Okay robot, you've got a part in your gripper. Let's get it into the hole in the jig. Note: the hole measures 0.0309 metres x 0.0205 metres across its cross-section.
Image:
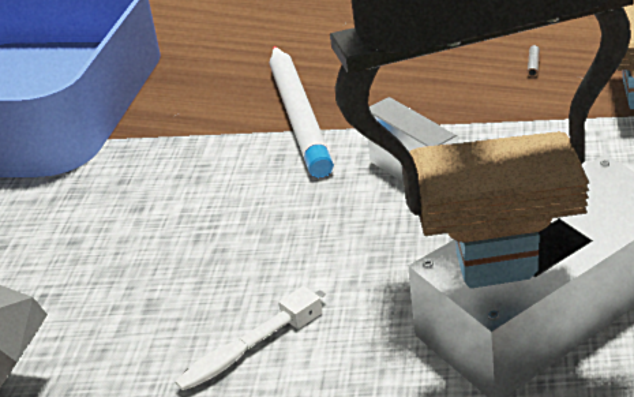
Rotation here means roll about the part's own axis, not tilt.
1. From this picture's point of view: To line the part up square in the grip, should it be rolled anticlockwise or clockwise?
anticlockwise

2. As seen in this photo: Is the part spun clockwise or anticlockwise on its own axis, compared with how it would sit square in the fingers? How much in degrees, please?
clockwise, 10.7°

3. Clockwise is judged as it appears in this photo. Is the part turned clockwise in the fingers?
yes
